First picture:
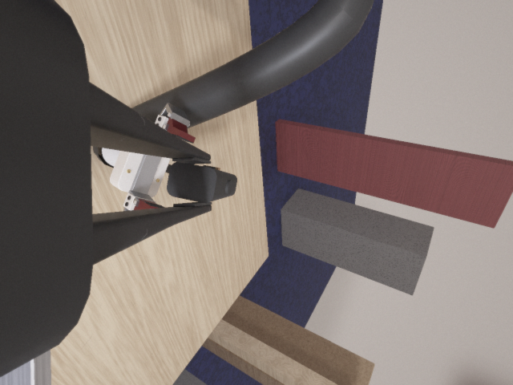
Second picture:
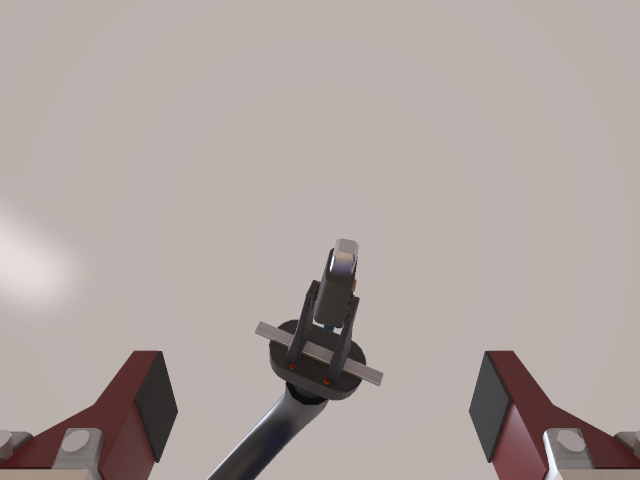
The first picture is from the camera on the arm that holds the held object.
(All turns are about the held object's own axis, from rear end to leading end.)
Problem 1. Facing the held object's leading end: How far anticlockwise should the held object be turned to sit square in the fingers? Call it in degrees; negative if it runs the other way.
-12
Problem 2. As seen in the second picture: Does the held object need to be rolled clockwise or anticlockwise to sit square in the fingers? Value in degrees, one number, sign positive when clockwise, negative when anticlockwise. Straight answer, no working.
+12
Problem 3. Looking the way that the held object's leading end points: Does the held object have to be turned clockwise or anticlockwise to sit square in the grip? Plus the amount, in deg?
anticlockwise, 12°
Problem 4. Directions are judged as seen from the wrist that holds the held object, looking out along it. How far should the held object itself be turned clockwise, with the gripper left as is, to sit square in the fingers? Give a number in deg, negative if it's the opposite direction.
-12
